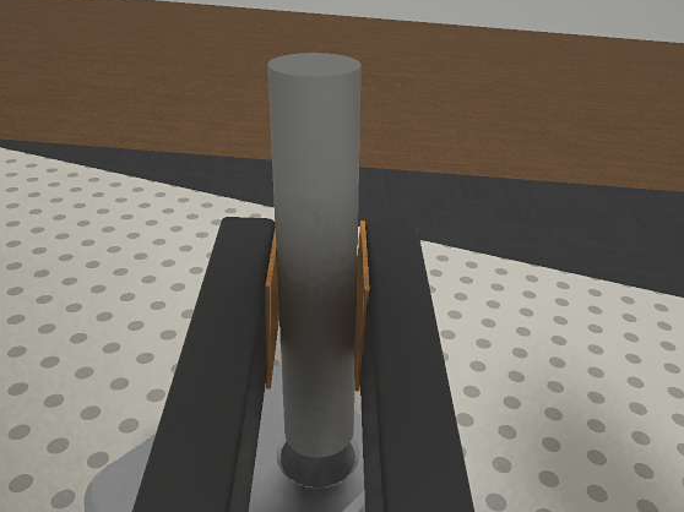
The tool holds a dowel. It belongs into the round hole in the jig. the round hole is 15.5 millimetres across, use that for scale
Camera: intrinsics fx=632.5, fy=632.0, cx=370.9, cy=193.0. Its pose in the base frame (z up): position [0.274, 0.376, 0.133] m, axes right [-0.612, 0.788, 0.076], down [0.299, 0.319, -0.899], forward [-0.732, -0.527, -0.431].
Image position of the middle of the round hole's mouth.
(318, 452)
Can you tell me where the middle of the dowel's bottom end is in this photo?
(319, 429)
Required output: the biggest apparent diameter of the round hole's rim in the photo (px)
75 px
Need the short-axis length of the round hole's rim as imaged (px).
60 px
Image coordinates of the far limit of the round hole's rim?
(319, 424)
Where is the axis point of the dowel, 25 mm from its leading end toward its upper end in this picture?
(318, 329)
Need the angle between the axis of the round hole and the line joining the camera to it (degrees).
42 deg
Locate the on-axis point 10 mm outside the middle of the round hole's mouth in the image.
(320, 416)
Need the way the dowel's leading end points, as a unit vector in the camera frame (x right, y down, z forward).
[-0.03, 0.90, 0.44]
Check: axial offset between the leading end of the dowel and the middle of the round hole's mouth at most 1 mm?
No
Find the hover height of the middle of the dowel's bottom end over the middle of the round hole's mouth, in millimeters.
6.8 mm
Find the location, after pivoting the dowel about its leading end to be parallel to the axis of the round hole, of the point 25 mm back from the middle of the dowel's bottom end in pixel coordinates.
(324, 329)
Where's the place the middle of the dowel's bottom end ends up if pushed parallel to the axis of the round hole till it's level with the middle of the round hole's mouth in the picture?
(318, 453)
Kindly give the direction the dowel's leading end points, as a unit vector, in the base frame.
[-0.04, 0.04, -1.00]
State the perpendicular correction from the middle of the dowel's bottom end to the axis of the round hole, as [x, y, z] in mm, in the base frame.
[-0.2, -0.2, 0.0]
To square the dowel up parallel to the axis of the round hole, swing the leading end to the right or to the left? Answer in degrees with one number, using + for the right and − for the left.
-3
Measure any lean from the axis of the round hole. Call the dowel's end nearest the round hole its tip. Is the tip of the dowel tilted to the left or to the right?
The tip is tilted to the right.
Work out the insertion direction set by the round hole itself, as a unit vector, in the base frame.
[0.00, 0.00, -1.00]
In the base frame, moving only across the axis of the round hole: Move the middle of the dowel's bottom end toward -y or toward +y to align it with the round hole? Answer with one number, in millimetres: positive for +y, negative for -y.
-0.2
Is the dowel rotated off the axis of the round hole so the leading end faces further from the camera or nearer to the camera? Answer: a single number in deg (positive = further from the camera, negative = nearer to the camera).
0
